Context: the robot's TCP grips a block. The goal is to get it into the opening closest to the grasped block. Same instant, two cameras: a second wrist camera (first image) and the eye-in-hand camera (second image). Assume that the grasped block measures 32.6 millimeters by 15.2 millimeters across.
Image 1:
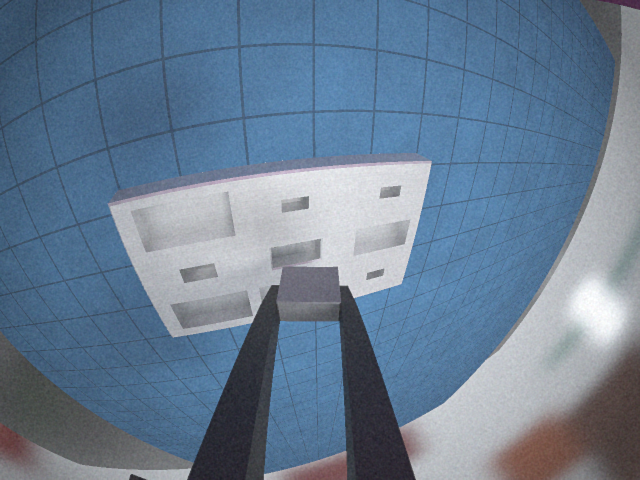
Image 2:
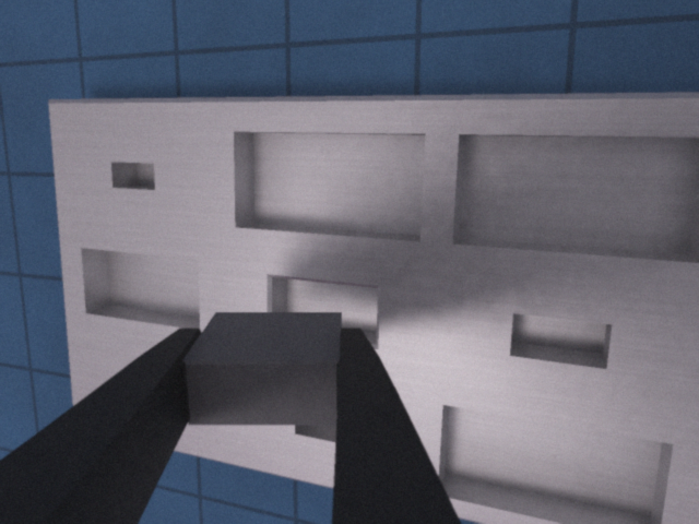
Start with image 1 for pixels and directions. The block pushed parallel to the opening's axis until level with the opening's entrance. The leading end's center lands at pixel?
x=299, y=252

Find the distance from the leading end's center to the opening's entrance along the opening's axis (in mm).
24.4

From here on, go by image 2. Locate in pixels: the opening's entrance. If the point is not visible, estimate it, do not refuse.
x=321, y=310

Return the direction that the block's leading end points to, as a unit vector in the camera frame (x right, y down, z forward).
[0.00, -0.25, 0.97]

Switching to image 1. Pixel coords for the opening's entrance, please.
x=297, y=254

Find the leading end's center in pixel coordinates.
x=310, y=275

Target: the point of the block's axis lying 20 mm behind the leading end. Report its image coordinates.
x=309, y=298

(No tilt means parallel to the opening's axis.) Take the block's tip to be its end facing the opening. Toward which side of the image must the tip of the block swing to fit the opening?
Left

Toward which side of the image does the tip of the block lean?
Right

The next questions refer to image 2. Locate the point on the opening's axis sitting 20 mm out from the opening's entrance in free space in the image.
x=292, y=330

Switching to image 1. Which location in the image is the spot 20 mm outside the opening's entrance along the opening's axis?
x=305, y=273

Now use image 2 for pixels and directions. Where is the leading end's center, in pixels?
x=279, y=338

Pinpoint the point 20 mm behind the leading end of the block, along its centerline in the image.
x=269, y=372

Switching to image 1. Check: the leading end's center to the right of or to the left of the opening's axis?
right

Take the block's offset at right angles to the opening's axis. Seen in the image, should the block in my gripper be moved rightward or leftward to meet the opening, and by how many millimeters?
Leftward, 1.9 mm

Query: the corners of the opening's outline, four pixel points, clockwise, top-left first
x=271, y=249, x=321, y=239, x=320, y=259, x=273, y=269

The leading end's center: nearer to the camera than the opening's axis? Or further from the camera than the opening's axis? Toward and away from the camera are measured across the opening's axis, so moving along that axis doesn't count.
nearer

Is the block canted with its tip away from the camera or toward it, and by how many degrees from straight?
Tip away from the camera, 9.8°

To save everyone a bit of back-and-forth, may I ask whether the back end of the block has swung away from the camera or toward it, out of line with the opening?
Toward

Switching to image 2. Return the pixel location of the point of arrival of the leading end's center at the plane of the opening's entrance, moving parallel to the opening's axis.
x=316, y=314
